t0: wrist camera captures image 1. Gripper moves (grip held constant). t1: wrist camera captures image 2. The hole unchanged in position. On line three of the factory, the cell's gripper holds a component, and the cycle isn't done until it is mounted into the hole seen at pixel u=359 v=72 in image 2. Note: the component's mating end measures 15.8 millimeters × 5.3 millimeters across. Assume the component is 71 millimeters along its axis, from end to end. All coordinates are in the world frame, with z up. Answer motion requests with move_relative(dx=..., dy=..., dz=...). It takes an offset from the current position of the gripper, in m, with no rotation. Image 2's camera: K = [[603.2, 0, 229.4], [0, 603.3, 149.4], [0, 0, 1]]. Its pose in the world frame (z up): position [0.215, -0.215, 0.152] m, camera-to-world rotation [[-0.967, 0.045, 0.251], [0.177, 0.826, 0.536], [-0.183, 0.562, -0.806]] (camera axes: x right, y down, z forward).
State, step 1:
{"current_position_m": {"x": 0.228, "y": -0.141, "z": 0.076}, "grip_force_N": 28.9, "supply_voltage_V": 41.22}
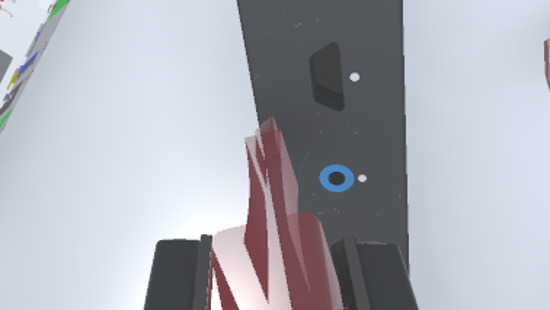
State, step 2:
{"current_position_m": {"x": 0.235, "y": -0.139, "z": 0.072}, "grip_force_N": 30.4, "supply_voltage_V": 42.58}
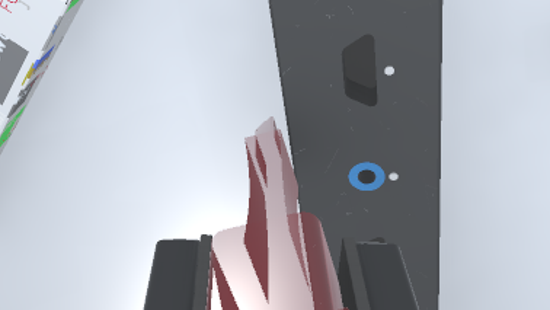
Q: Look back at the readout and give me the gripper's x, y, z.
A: {"x": 0.235, "y": -0.139, "z": 0.072}

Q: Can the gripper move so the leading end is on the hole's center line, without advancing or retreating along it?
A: move_relative(dx=-0.022, dy=-0.017, dz=0.000)

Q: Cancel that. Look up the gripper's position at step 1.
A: {"x": 0.228, "y": -0.141, "z": 0.076}

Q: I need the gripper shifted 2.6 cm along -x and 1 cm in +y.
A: move_relative(dx=-0.026, dy=0.010, dz=0.000)
